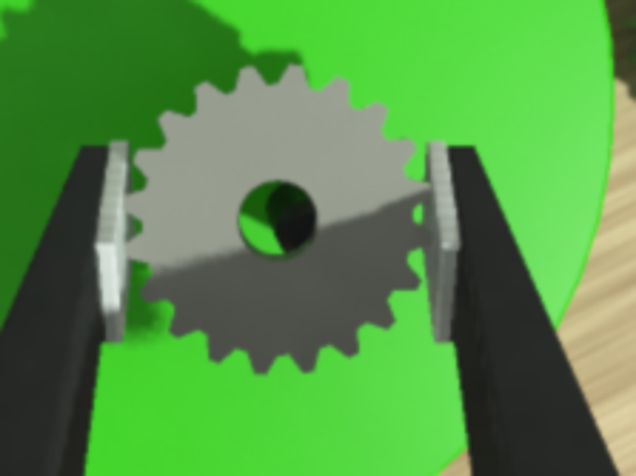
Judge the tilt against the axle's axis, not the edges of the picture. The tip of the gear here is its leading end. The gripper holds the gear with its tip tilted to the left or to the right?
The tip is tilted to the right.
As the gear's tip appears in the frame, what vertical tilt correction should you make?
Tip tilted up
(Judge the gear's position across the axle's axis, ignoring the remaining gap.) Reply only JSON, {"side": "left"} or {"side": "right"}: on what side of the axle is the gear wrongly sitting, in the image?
{"side": "left"}
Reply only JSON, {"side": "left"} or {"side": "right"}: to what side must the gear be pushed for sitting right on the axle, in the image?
{"side": "right"}
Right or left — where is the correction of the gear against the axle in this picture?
Right
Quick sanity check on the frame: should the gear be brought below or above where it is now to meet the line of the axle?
Below
